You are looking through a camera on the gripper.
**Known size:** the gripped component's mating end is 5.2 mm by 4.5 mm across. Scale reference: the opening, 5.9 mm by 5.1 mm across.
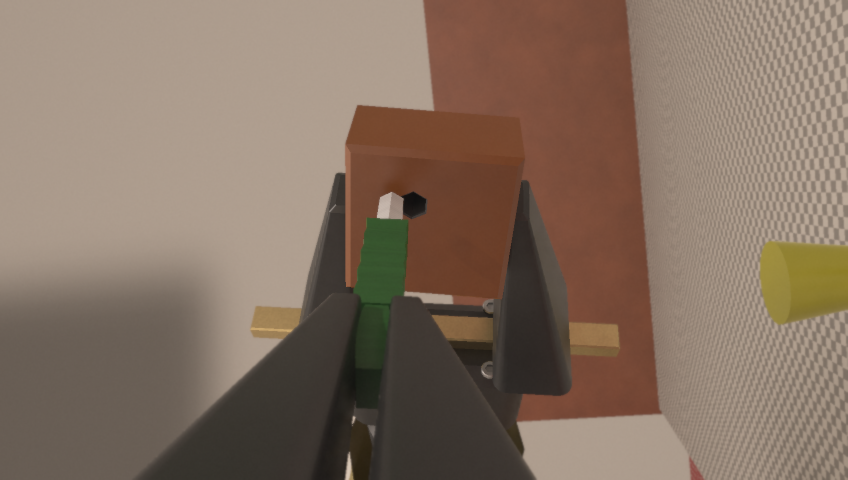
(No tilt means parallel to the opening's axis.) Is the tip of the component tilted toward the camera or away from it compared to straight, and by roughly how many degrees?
Away from the camera, 6°
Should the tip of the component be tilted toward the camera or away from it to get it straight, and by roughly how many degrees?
Toward the camera, 6°
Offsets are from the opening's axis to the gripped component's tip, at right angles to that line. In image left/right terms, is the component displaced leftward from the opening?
Yes
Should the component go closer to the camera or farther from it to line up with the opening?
Farther
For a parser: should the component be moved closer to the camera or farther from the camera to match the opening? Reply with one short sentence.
It should be moved farther from the camera.
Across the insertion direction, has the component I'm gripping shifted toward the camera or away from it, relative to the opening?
It has shifted toward the camera.
